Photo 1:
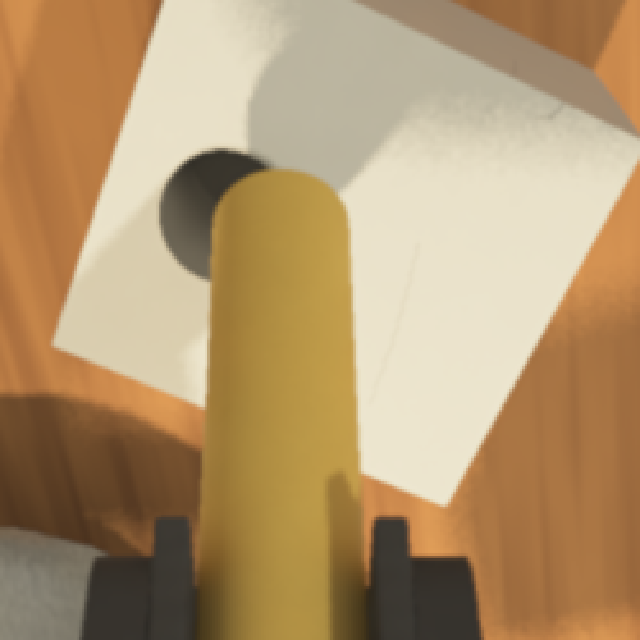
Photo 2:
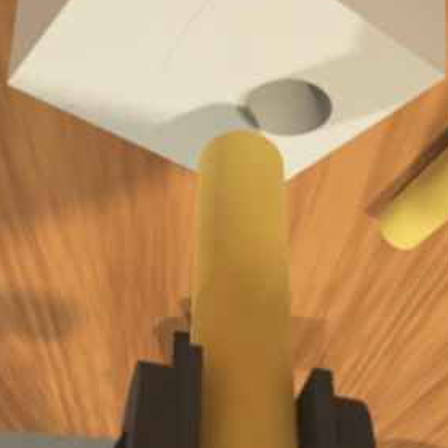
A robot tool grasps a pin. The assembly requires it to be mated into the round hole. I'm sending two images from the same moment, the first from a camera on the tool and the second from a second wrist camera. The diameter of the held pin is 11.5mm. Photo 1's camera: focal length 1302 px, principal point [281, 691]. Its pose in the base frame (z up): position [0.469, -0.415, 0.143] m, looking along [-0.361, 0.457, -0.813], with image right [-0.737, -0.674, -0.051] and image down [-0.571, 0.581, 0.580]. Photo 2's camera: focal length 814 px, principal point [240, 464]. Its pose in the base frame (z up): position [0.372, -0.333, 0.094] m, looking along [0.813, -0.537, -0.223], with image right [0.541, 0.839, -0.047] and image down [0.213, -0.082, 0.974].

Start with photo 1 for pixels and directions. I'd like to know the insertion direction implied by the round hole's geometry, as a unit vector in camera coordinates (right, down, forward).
[0.05, -0.58, 0.81]
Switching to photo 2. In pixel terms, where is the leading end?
[241, 168]
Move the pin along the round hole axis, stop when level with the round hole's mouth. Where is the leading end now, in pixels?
[244, 108]
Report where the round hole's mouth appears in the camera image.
[288, 109]
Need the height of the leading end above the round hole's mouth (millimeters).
9
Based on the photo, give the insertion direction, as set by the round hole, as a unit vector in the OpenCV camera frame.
[0.05, -0.97, 0.22]
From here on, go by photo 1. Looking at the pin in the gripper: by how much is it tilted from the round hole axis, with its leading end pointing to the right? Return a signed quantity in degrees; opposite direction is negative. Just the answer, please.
-8
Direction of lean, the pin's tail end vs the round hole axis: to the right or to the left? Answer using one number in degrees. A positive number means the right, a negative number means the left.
8
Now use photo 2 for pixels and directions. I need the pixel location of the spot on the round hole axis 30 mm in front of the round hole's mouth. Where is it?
[279, 315]
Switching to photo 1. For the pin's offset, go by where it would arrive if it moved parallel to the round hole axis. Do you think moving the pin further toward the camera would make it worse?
Yes
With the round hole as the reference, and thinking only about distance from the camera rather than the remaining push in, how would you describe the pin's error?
Closer to the camera than the target
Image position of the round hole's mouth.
[224, 218]
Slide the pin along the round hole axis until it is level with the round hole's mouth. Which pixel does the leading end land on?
[286, 199]
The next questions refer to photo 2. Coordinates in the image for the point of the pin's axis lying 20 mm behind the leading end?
[241, 274]
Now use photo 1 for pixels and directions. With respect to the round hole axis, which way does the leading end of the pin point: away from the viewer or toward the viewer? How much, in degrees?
20° toward
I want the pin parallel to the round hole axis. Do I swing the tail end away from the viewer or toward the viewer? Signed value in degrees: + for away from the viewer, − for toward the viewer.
-20
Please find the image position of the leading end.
[281, 229]
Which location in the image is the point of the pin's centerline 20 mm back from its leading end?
[281, 397]
